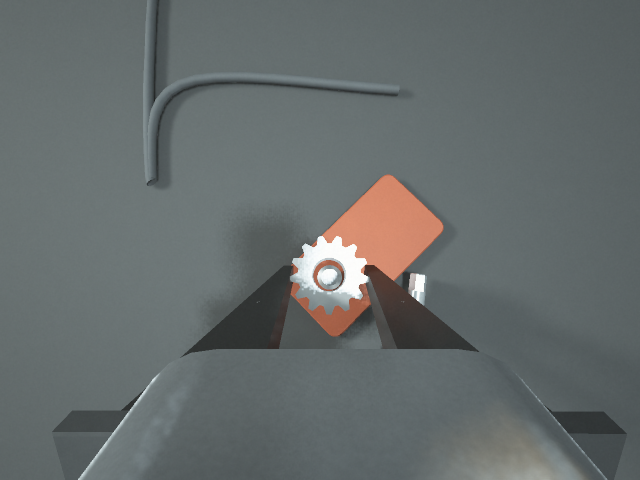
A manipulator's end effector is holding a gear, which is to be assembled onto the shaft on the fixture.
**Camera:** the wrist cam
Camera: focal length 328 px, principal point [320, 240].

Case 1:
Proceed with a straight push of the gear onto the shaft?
Yes. It's lined up and straight, so guide it straight on.
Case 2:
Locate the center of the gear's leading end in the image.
[328, 275]
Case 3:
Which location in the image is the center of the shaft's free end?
[329, 277]
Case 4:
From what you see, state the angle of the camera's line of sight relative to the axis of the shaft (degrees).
1
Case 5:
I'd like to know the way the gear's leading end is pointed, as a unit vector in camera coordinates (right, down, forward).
[0.02, 0.13, 0.99]
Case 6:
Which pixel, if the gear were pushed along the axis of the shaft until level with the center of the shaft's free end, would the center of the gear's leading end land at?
[328, 275]
